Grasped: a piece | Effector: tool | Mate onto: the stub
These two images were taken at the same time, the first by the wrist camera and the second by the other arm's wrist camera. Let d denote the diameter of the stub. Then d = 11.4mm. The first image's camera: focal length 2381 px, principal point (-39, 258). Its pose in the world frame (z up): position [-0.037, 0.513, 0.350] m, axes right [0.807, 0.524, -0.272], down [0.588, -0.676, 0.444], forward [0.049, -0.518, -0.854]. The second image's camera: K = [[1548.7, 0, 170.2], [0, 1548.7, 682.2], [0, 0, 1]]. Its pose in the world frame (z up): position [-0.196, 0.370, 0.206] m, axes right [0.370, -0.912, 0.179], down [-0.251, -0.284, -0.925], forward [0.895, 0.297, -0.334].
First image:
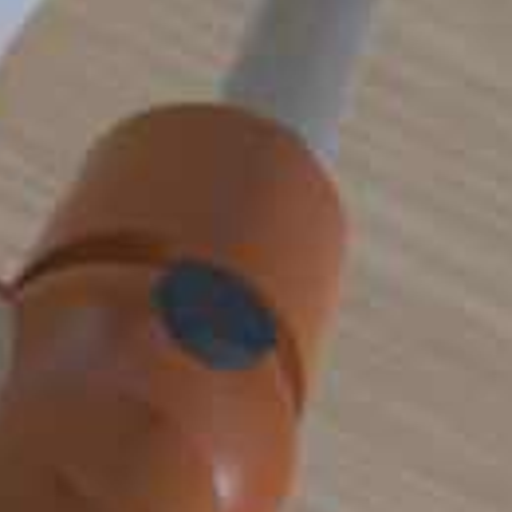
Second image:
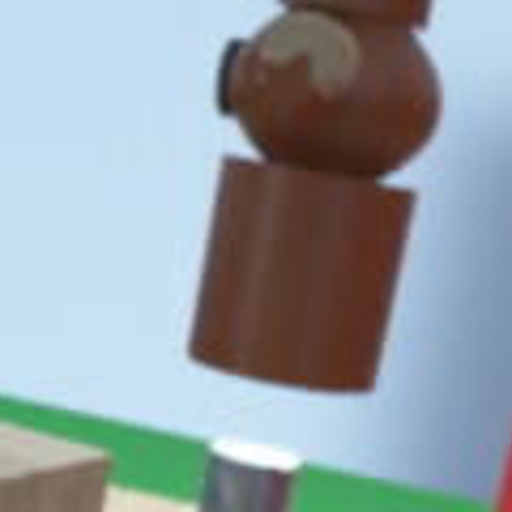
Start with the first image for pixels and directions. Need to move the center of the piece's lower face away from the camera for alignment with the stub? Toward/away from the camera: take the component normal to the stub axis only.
no
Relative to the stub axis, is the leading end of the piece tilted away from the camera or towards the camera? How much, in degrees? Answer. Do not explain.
0°
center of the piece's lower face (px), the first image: (203, 234)
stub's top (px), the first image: (251, 177)
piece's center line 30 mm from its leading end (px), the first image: (125, 419)
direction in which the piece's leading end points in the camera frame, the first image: [0.27, -0.44, 0.86]
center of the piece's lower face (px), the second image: (279, 373)
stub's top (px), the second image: (255, 453)
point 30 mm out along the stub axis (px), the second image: (304, 207)
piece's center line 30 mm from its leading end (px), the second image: (331, 115)
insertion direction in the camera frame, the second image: [-0.18, 0.93, 0.33]
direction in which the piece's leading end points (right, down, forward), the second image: [-0.18, 0.93, 0.33]
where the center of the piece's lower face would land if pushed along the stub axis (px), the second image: (262, 458)
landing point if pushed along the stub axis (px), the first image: (227, 179)
